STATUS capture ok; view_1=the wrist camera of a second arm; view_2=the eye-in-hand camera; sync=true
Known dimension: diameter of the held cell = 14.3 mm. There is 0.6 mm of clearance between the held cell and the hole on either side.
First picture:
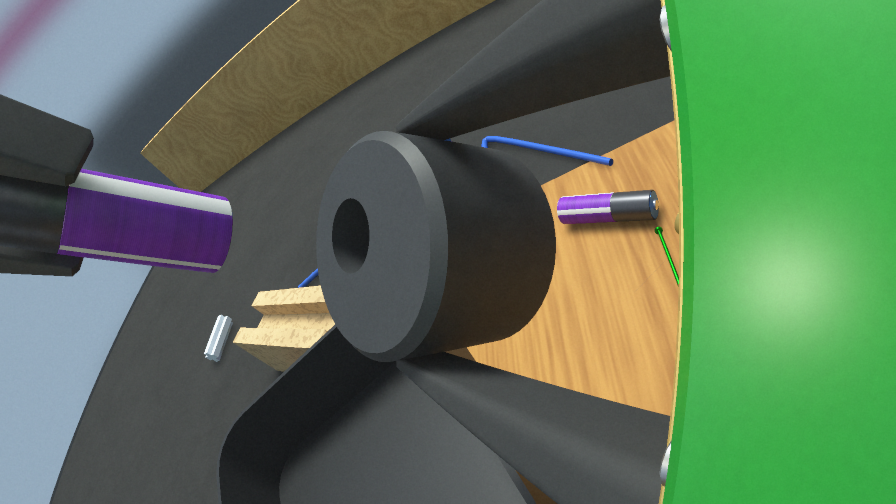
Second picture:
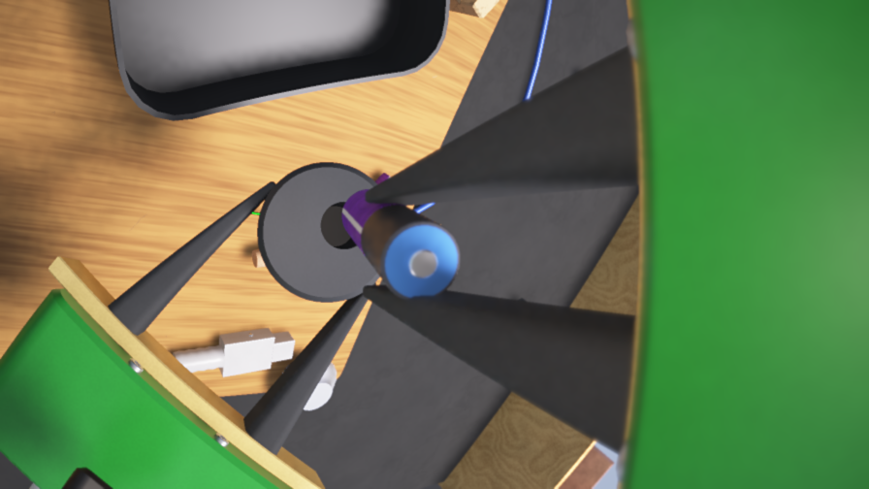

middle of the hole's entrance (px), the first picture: [349, 235]
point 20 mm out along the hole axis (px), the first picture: [257, 235]
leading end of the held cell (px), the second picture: [367, 215]
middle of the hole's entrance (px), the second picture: [344, 225]

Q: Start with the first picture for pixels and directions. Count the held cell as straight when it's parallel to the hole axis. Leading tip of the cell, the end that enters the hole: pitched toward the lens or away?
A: Away

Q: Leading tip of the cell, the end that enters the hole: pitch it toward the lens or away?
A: Toward the lens
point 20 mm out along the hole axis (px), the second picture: [353, 224]
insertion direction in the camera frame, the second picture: [-0.31, -0.03, 0.95]

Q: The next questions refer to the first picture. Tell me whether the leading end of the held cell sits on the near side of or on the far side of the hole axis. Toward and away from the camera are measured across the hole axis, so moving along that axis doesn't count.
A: far side

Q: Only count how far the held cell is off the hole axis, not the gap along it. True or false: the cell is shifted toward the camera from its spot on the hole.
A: False
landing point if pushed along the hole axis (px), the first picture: [340, 234]
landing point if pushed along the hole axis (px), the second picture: [353, 217]
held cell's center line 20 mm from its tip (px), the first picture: [116, 218]
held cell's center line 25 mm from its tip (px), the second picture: [388, 233]
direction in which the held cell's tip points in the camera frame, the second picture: [-0.32, -0.22, 0.92]
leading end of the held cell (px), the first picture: [218, 234]

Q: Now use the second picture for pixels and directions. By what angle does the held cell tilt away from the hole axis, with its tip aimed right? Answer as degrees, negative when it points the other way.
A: 0
